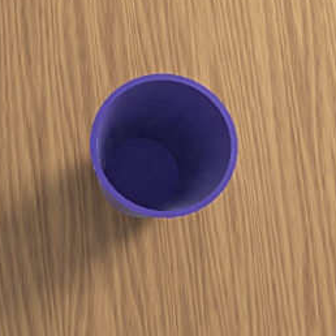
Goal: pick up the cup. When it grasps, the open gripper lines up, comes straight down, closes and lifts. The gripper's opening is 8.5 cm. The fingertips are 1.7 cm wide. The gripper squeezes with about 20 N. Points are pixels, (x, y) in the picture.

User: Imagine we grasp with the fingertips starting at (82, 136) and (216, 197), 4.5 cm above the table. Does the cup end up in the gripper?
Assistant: Yes
